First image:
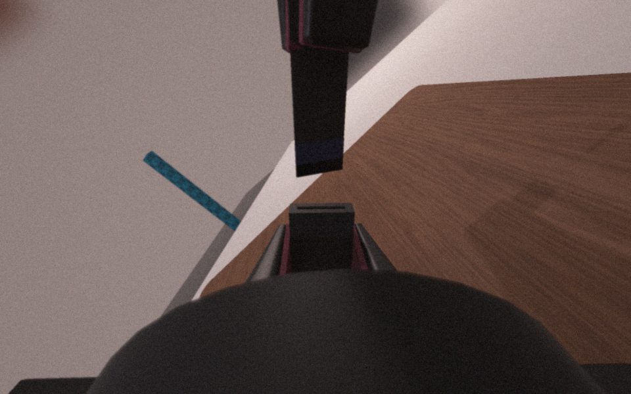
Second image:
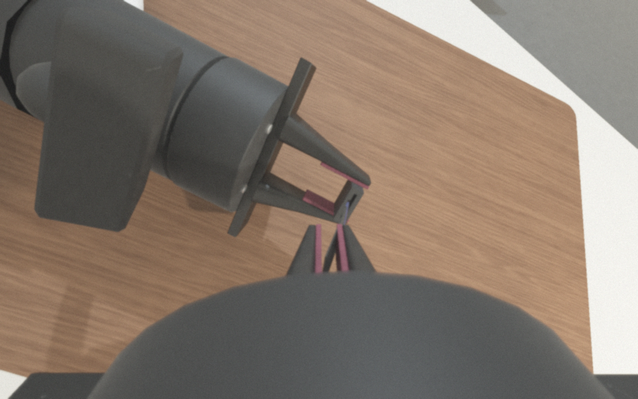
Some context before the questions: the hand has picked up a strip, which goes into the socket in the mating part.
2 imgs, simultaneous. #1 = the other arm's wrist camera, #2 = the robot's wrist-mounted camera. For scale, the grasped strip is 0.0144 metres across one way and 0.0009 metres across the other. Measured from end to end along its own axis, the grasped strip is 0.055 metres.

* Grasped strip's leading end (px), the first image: (319, 172)
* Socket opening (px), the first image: (321, 207)
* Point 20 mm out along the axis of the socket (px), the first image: (321, 145)
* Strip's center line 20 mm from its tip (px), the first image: (320, 103)
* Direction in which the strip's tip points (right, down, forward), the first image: [0.00, 0.84, 0.55]
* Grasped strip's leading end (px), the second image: (346, 214)
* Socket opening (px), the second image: (348, 206)
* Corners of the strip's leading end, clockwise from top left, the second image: (348, 199), (350, 199), (344, 228), (342, 227)
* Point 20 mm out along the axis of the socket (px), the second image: (349, 224)
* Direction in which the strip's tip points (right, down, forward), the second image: [0.22, -0.28, 0.93]
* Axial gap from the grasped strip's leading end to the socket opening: 12.3 mm
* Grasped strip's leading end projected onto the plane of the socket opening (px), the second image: (345, 204)
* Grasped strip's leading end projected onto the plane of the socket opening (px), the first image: (319, 210)
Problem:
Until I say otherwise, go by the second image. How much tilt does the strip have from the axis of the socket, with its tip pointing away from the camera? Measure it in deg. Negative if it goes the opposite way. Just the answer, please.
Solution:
5.3
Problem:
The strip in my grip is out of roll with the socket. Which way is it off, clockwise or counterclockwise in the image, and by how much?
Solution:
Counterclockwise, by 18.8°.
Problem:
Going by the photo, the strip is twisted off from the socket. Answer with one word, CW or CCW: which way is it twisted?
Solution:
CCW
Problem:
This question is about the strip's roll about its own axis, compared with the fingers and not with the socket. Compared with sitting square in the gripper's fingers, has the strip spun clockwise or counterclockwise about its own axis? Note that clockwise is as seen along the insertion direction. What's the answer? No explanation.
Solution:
Clockwise
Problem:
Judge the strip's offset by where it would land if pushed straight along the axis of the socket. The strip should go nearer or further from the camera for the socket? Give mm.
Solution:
Further, 1.5 mm.
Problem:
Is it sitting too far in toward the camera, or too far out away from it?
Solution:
Too far in toward the camera
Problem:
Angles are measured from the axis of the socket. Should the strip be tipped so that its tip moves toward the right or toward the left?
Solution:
Its tip should move toward the left.
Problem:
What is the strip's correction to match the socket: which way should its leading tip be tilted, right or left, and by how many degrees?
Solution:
Left, 7.9 degrees
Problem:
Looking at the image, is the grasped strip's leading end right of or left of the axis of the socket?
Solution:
Left
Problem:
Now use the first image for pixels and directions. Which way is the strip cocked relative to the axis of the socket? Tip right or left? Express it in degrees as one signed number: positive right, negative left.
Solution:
-0.1
